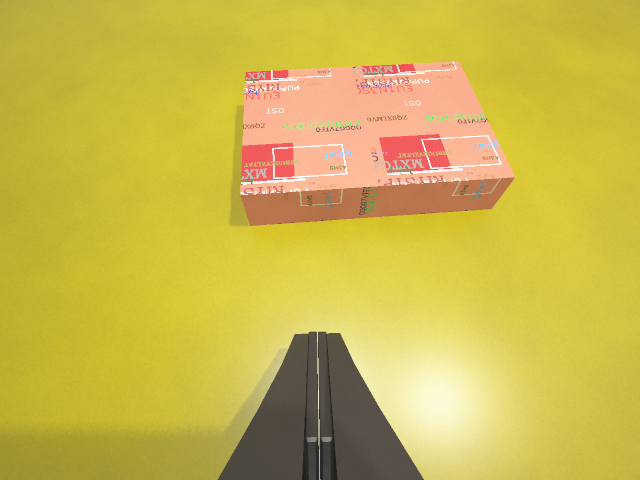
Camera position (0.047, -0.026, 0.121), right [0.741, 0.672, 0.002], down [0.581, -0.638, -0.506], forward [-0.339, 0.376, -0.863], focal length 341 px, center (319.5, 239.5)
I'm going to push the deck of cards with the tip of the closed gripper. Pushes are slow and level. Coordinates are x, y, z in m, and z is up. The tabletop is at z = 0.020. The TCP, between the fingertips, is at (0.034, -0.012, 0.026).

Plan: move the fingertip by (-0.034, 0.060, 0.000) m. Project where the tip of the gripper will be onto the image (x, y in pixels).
(360, 166)

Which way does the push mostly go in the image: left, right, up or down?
up

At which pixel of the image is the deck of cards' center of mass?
(362, 137)

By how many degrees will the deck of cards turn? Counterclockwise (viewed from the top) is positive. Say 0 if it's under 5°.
0
